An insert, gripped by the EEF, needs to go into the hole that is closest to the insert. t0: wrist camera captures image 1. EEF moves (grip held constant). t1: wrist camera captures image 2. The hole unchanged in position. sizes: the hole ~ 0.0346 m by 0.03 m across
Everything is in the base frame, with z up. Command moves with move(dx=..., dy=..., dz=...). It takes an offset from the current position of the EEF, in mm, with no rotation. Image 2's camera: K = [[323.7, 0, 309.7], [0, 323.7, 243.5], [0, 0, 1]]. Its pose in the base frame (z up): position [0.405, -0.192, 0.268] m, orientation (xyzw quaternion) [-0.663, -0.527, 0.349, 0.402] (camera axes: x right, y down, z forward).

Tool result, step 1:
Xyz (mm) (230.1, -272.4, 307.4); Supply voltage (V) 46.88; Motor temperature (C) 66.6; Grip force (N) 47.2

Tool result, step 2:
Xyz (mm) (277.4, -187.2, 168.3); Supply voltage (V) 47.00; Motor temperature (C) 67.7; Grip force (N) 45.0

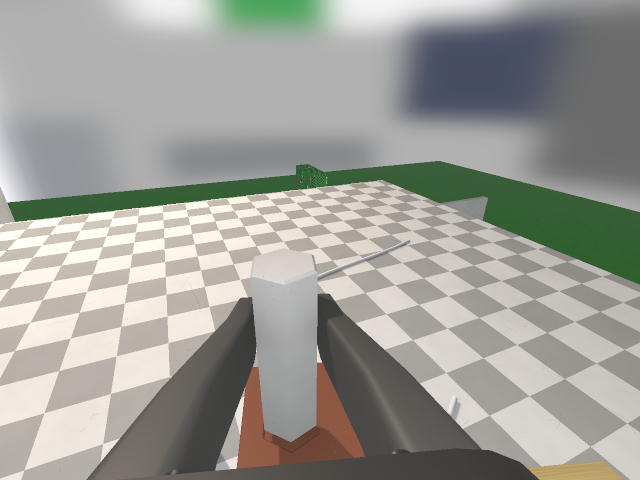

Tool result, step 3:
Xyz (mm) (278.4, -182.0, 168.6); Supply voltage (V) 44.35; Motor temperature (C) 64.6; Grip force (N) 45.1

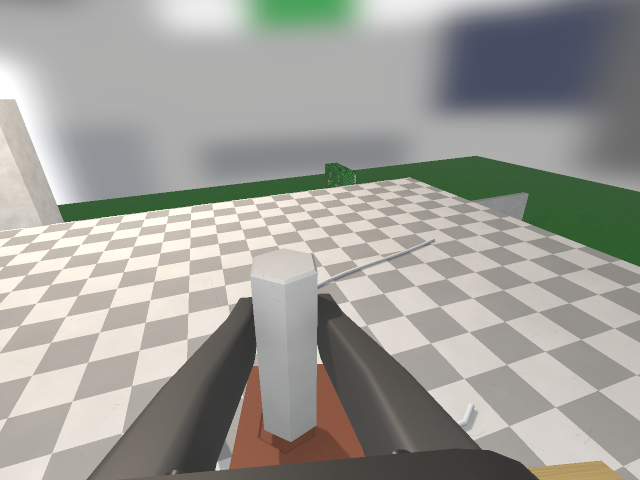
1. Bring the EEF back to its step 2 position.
move(dx=-1.0, dy=-5.2, dz=-0.3)
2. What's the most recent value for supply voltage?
44.35 V
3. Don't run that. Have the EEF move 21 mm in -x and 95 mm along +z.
move(dx=-21.0, dy=0.0, dz=95.0)
